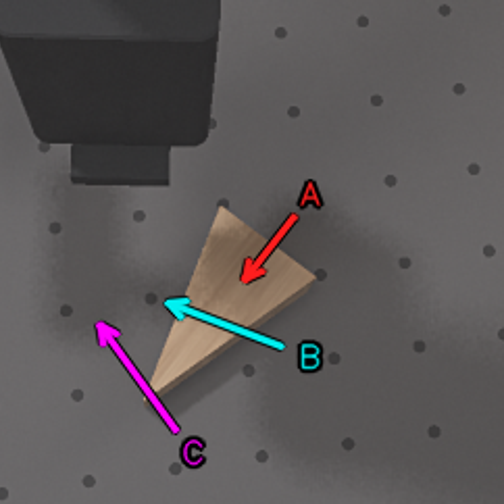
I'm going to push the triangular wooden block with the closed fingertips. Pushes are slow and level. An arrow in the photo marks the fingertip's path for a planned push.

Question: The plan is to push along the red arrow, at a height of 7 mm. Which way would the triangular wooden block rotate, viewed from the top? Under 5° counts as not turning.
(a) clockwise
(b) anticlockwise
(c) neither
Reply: c
